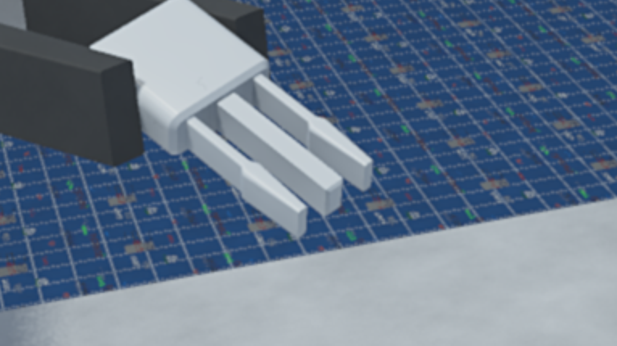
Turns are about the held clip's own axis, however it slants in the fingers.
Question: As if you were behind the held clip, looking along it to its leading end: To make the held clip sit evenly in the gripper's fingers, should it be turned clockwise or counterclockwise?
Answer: Counterclockwise
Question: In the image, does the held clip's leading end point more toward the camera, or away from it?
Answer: Toward
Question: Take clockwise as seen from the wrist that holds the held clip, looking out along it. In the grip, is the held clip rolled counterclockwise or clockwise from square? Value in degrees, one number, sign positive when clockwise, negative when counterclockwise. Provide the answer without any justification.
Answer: +13
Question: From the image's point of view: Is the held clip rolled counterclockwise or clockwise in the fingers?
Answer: Counterclockwise
